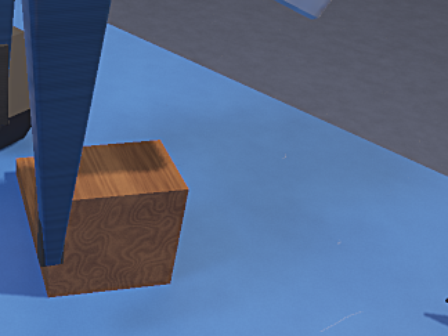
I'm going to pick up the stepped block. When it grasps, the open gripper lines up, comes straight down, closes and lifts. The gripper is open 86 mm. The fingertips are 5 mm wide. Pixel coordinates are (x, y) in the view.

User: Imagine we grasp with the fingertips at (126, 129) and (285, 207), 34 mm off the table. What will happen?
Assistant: The fingers miss it, and close on air.
